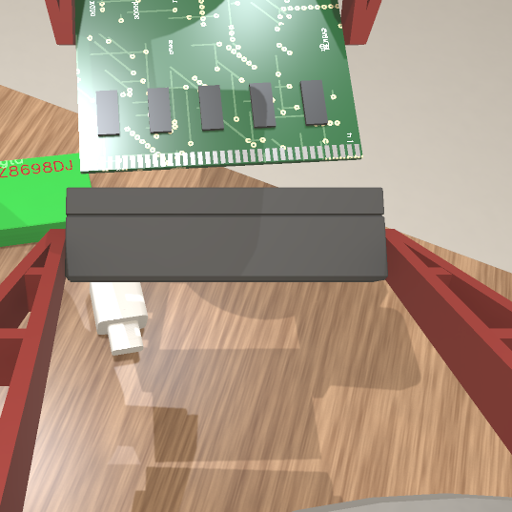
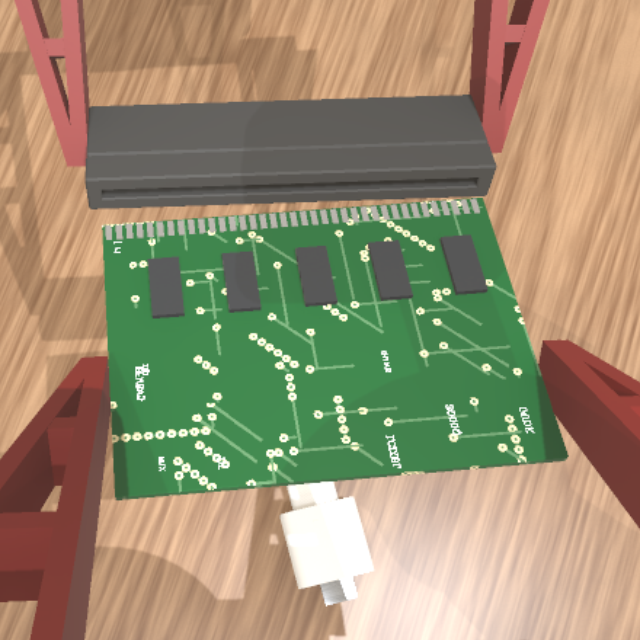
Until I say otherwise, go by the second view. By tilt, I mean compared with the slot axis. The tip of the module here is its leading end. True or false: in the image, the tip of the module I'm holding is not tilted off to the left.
False
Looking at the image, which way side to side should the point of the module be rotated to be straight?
Right
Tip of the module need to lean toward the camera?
No
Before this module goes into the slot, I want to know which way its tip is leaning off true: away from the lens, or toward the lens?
Toward the lens
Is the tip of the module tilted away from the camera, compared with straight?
No
